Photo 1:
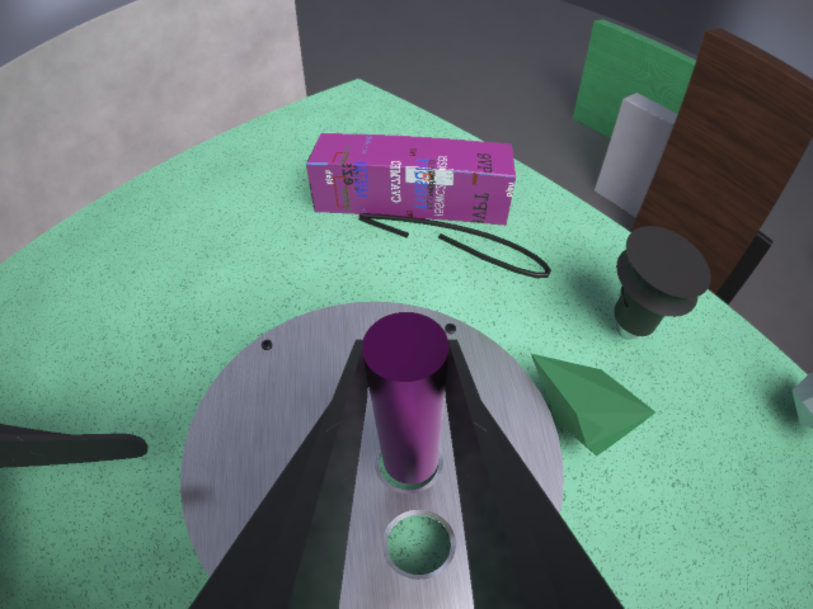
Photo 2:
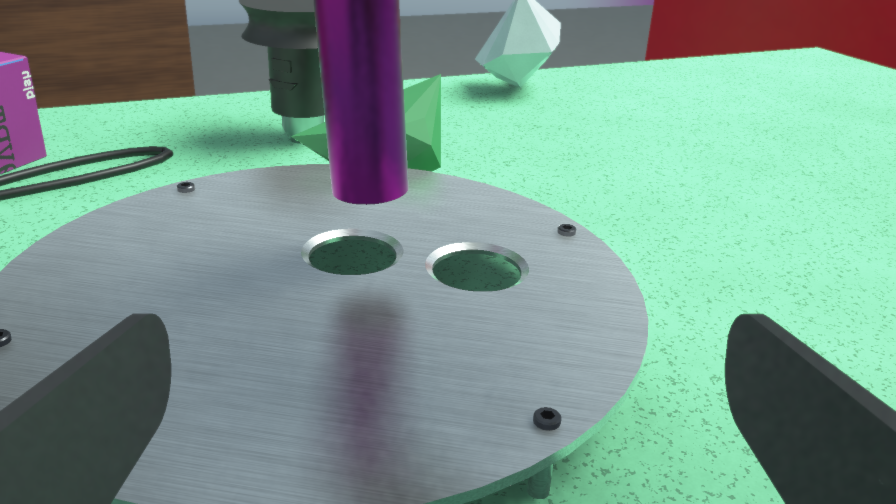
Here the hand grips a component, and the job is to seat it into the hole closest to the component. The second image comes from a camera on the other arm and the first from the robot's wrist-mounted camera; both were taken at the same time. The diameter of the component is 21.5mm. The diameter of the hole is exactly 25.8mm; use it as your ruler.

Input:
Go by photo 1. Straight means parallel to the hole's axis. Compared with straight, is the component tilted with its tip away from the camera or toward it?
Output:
It's tilted with its tip toward the camera.
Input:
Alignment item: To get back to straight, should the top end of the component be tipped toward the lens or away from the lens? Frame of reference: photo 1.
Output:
The top end should be tipped 3° toward the lens.
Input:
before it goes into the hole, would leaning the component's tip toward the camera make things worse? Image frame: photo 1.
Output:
yes
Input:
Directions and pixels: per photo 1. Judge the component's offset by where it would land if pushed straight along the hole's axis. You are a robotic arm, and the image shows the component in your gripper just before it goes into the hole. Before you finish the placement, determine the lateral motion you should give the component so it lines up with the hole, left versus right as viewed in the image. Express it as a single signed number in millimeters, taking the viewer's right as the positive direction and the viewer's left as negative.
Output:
-0.8 mm
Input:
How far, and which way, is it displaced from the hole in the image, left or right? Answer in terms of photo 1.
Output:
0.8 mm right
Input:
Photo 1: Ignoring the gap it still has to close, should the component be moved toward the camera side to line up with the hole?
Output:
No
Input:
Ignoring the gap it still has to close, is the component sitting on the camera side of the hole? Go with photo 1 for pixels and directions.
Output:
Yes
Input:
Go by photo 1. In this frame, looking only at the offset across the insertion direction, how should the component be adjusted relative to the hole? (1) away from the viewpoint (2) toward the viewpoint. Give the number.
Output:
1
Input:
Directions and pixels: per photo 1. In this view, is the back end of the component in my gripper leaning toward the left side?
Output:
Yes
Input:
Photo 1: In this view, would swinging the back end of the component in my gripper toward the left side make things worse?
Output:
Yes
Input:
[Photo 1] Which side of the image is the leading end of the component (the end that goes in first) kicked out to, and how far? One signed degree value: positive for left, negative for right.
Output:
-2°
